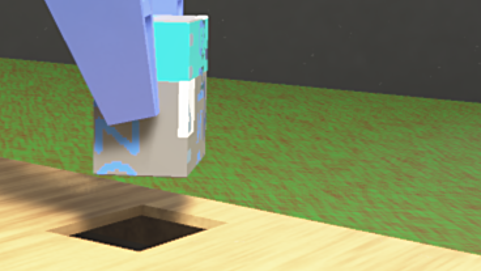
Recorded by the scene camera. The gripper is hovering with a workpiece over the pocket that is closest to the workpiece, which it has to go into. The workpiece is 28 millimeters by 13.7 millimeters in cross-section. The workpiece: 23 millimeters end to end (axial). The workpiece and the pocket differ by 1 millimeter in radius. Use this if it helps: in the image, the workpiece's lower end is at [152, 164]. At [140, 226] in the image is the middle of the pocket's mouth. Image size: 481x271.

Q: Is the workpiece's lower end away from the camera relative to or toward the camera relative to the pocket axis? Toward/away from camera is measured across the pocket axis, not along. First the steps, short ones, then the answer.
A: Leading end at [152, 164], pocket at [140, 226]
Gap along the axis ≈ 8.9 mm
Pushed straight in, it lands at [146, 220]
Its miss has a component of 6.6 px away from the camera
Scale that way ≈ 1.37 px/mm
Offset = 6.6 / 1.37 = 4.8 mm
Answer: away

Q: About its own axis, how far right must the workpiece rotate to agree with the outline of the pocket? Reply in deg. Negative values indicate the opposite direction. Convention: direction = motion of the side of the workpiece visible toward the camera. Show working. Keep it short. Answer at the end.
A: Across its leading end, its midline runs from [108, 163] to [196, 166]
Matched to the pocket, that would run from [113, 161] to [191, 168]
So it's rolled about 21° right
Answer: -21

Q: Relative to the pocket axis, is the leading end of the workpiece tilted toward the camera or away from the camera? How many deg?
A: 3° toward

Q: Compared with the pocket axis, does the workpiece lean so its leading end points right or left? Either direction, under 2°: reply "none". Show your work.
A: Leading end at [152, 164]
20 mm back along its center line: [154, 34]
If it were straight, that would be at [165, 35]
The difference has a component of 11.7 px left
At about 6.58 px/mm, that's 11.7 / 6.58 = 1.8 mm
Its upper end leans asin(1.8 / 20) = 5° that way, so its leading end points right
Answer: right

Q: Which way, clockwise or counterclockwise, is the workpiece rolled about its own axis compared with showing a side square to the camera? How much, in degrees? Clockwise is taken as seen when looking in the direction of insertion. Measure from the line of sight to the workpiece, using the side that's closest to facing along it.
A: 7° clockwise

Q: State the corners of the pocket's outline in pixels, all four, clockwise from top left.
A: [44, 230], [142, 204], [229, 222], [139, 252]

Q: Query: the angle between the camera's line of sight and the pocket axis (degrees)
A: 78

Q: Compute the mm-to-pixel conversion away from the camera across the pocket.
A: 1.4

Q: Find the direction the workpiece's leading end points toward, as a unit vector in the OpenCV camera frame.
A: [-0.03, 0.98, 0.18]

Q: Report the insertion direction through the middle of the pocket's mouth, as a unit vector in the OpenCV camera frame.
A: [-0.12, 0.97, 0.22]
